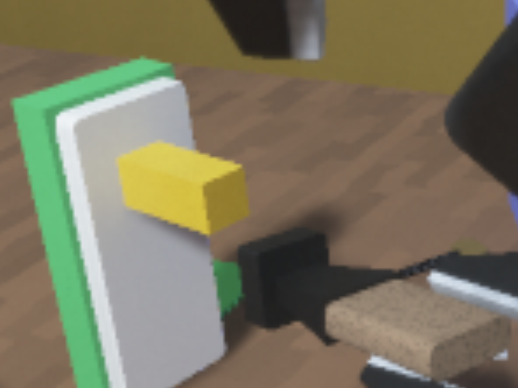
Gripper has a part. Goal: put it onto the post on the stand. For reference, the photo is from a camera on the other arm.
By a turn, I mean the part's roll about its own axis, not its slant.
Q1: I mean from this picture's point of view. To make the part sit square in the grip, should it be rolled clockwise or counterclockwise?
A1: counterclockwise
